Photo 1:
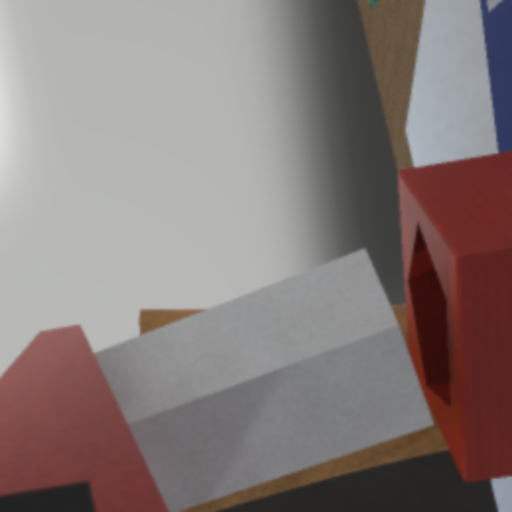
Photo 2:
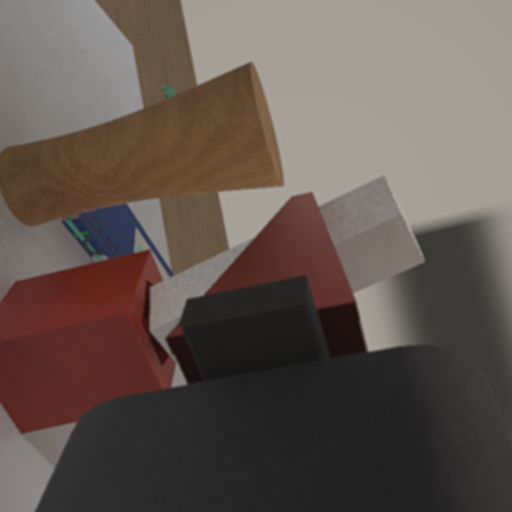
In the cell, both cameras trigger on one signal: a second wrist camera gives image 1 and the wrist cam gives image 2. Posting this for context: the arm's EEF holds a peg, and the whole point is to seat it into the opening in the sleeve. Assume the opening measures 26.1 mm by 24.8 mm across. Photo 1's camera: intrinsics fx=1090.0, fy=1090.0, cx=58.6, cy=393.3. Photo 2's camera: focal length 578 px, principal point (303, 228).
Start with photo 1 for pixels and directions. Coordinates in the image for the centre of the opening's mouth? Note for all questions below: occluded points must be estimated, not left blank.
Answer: (429, 319)

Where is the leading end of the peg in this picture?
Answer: (399, 339)

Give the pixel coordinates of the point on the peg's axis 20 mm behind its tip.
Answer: (259, 389)

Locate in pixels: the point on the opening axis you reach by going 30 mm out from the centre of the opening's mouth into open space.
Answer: (213, 351)

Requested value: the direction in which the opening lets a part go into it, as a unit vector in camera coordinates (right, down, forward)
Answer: [0.98, -0.14, -0.15]

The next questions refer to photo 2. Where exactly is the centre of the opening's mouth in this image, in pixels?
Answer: (159, 322)

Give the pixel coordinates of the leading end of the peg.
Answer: (172, 326)

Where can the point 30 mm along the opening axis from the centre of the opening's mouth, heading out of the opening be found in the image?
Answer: (255, 299)

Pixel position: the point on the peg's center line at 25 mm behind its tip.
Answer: (247, 292)

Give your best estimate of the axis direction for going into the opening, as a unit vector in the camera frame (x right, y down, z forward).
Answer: [-0.97, 0.23, 0.07]

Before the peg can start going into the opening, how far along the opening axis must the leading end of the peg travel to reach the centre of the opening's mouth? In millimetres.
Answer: 5.0 mm

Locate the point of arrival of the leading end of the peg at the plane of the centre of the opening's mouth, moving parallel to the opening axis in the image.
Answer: (156, 330)

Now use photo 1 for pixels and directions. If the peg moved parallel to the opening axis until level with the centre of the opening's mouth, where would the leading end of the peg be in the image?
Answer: (436, 333)

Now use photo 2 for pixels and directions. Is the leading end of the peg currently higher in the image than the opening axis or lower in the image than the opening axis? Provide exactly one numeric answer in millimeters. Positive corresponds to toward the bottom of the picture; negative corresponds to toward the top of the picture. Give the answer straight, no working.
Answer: 2.2

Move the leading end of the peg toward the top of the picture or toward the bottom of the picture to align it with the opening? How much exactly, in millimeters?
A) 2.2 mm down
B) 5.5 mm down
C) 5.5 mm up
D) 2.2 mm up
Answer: D

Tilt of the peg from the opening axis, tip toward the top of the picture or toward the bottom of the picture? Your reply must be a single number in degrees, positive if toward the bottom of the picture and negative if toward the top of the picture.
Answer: 11

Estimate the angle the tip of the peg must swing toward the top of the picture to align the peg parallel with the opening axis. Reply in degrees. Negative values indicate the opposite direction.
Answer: 11

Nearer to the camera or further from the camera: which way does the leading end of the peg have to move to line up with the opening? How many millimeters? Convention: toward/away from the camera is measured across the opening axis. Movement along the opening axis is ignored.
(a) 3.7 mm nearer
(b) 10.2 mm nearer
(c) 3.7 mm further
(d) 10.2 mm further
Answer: c

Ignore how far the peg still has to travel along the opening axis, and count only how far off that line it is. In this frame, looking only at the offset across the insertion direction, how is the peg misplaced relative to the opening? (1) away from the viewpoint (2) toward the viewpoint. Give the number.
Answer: 2

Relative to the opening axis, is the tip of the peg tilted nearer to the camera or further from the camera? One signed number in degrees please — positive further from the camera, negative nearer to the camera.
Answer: 8

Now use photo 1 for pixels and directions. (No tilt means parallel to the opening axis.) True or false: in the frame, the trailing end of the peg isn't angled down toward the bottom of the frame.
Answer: False
